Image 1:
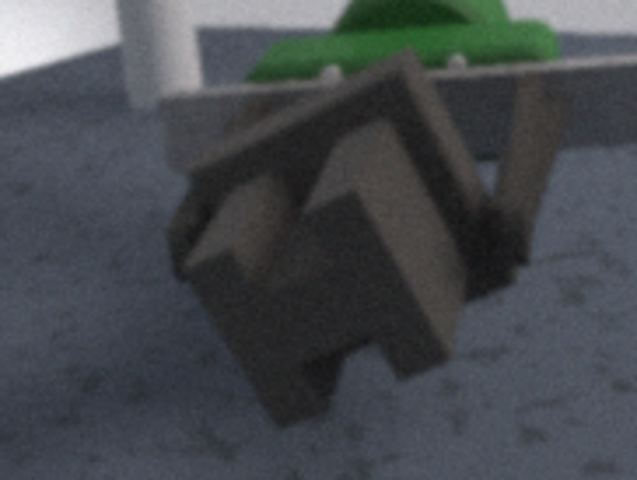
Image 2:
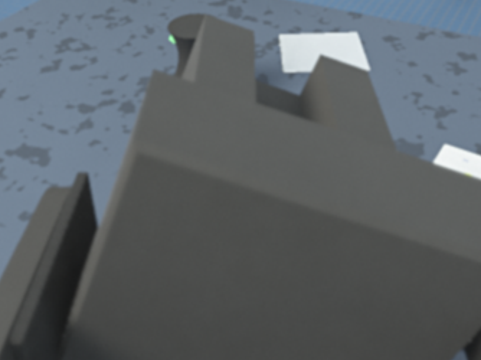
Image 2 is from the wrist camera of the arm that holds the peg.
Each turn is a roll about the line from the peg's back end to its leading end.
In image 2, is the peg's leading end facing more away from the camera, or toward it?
away
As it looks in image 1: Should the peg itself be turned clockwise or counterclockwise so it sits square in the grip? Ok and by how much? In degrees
clockwise, 22°
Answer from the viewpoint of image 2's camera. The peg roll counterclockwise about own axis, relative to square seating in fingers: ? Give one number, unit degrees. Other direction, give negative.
-22
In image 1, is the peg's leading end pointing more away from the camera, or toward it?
toward
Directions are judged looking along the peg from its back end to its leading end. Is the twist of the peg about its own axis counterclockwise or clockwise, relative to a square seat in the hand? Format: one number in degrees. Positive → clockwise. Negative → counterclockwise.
+22
